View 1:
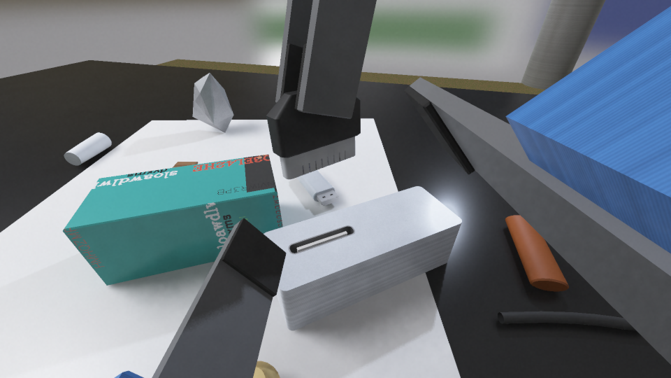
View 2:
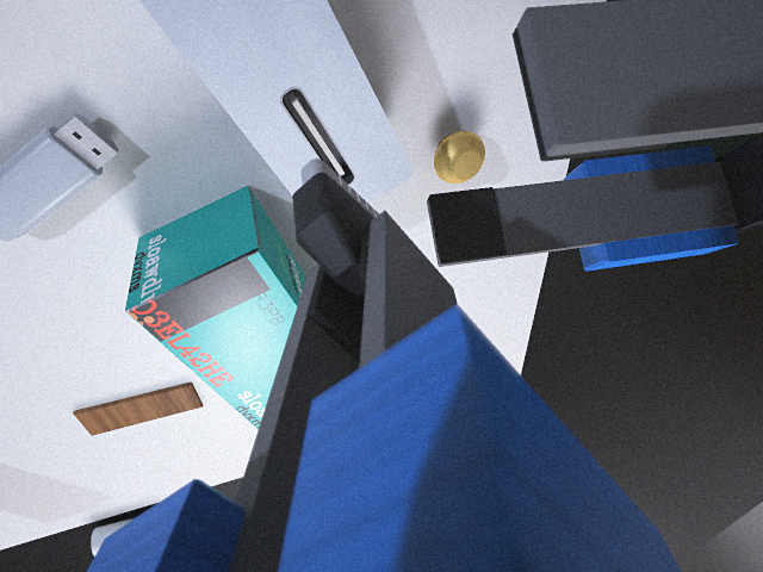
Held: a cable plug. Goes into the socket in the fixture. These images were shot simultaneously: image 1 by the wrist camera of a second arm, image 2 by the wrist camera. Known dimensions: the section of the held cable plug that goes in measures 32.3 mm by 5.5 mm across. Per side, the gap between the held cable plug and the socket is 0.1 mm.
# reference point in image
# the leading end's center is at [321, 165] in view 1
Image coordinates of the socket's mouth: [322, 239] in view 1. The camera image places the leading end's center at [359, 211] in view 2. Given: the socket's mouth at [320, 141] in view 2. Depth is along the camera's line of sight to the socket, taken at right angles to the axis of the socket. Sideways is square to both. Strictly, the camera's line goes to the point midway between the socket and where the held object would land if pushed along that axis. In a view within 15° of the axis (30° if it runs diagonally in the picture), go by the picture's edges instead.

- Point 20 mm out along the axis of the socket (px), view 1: [321, 206]
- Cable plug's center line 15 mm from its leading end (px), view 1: [318, 127]
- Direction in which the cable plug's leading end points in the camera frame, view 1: [0.05, 0.86, 0.50]
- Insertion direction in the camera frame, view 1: [0.00, 0.81, 0.59]
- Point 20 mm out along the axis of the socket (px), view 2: [335, 172]
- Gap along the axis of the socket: 41.7 mm
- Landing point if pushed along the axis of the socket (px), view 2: [322, 139]
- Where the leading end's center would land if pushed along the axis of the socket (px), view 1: [324, 240]
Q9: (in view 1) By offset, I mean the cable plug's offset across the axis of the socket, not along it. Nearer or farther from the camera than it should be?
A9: nearer
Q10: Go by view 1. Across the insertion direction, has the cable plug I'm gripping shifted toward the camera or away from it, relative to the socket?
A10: It has shifted toward the camera.
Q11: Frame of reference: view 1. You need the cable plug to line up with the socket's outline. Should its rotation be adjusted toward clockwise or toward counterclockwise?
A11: It should be adjusted toward clockwise.
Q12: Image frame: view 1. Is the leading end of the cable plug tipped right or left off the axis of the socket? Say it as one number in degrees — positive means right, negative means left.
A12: +3
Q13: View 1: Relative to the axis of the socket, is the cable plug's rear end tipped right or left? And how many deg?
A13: Left, 3 deg
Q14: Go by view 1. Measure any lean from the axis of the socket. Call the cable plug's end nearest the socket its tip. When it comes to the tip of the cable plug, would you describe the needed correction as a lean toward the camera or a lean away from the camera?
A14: Away
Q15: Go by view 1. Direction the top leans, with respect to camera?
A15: Away from the camera.
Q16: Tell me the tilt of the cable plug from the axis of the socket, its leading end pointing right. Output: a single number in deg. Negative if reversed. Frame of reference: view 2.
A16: +6
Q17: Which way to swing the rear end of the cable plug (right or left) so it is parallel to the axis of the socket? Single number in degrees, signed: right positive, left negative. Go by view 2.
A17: +6
